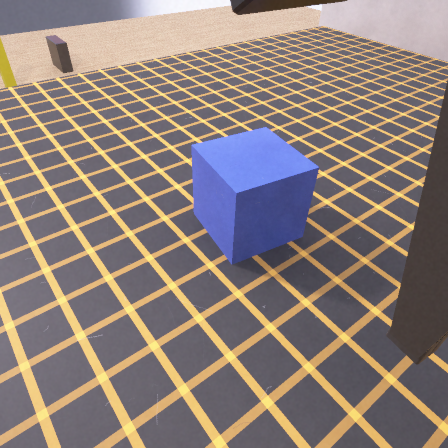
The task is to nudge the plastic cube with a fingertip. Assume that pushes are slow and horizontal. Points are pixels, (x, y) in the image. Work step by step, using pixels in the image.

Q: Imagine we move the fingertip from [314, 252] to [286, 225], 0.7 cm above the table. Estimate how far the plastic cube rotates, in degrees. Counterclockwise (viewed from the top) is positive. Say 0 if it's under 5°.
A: Center of mass: [249, 192]
Looking along the push, its line passes 2.1 cm right of the center of mass.
Pushing on the right turns it counterclockwise.
Answer: 9
